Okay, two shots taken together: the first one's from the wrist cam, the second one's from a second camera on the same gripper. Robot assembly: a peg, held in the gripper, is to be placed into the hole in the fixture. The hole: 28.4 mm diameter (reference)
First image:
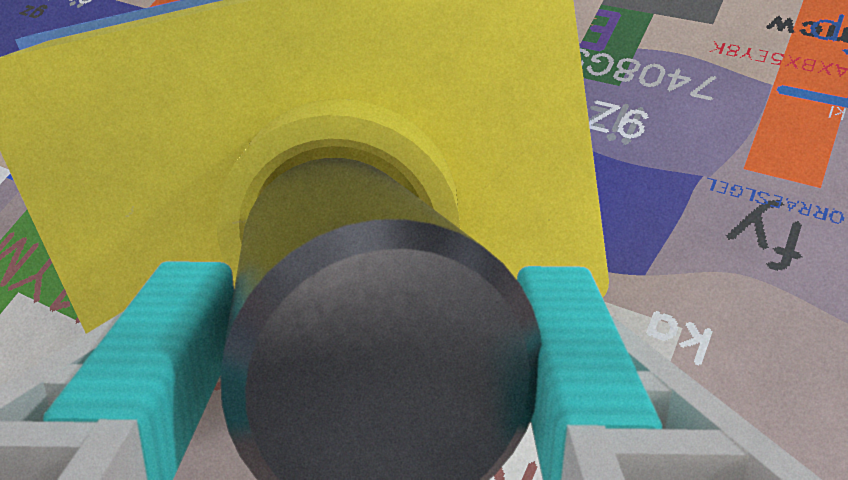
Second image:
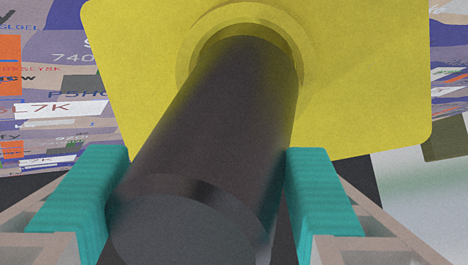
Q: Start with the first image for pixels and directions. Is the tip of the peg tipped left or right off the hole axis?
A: Left

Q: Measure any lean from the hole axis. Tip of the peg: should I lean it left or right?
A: Right.

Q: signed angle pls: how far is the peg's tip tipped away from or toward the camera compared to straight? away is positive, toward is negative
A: +15°

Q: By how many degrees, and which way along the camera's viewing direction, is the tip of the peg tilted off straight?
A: 15° away from the camera

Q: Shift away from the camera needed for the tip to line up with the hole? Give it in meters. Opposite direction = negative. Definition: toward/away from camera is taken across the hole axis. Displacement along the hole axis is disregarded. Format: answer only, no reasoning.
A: 0.000
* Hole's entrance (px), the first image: [338, 234]
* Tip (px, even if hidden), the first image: [333, 244]
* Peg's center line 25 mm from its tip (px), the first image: [351, 287]
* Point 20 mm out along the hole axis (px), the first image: [322, 294]
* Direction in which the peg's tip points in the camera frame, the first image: [-0.20, -0.20, 0.96]
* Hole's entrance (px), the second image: [246, 76]
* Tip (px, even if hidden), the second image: [247, 81]
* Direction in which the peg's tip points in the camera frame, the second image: [0.21, -0.56, 0.80]
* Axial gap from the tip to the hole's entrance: 0.004 m
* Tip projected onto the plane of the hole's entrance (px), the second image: [247, 77]
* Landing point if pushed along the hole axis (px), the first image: [336, 233]
